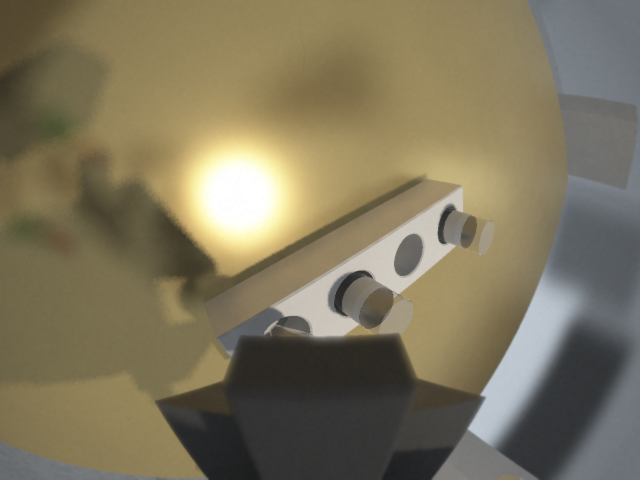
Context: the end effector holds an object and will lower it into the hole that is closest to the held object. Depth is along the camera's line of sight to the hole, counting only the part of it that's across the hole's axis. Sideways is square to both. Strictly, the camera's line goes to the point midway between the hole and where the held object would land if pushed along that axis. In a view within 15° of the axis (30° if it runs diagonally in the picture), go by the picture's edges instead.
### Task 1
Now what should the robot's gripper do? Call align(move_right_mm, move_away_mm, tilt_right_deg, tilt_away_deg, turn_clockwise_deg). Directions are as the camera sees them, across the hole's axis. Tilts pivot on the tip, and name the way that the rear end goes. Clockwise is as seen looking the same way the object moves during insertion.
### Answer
align(1.1, 9.0, 0, 1, 0)
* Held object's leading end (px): (275, 330)
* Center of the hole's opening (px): (287, 340)
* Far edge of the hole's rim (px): (298, 354)
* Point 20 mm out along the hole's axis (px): (310, 369)
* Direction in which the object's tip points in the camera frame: [-0.50, -0.28, 0.82]
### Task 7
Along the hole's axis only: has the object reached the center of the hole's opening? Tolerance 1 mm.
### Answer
Yes
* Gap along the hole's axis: 0.2 mm
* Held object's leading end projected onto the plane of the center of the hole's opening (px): (275, 329)
